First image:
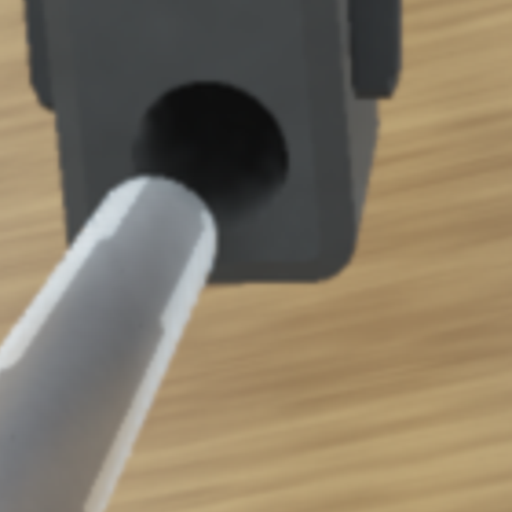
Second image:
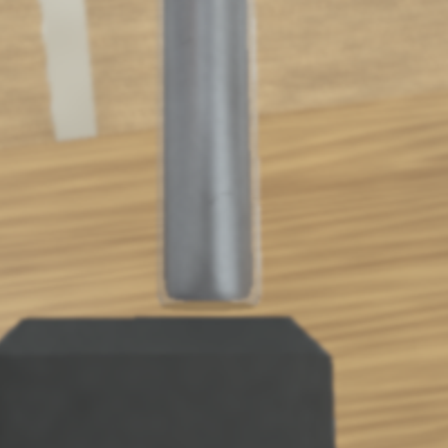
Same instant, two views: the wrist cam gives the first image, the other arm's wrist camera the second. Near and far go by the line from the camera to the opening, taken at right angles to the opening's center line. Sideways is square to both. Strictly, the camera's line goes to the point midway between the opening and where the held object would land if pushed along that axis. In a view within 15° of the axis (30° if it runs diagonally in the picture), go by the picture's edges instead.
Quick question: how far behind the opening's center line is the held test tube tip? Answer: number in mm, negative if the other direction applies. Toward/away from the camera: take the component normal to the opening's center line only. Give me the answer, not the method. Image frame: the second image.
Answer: 4.6

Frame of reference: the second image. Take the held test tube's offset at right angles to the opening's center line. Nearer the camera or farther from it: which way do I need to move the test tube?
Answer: Nearer the camera.

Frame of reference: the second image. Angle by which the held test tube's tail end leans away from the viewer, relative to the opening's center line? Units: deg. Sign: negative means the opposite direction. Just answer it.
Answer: 0

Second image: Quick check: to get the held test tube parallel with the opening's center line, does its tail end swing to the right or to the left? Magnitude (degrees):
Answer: 0 degrees

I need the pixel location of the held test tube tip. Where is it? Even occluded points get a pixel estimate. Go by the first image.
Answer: (156, 234)

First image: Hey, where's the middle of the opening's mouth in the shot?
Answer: (209, 157)

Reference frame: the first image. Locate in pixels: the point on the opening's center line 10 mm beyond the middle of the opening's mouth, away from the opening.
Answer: (190, 192)

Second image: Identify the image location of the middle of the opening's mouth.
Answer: (160, 343)

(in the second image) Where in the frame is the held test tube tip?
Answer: (208, 306)

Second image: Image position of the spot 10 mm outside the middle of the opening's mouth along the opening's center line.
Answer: (160, 221)

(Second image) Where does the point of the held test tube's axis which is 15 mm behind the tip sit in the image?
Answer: (206, 136)

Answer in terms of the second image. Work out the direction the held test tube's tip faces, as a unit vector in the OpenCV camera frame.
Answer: [0.00, 0.96, -0.27]

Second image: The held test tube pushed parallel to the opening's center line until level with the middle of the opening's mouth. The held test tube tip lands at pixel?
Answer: (209, 347)

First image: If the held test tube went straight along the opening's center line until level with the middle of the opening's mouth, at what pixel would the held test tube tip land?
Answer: (163, 221)

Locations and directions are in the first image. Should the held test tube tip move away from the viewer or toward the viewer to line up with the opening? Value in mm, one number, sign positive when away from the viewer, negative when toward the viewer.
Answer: -6.1

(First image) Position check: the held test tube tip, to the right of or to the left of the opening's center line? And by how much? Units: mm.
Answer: left, 0.7 mm

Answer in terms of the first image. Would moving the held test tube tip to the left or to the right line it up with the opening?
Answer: right
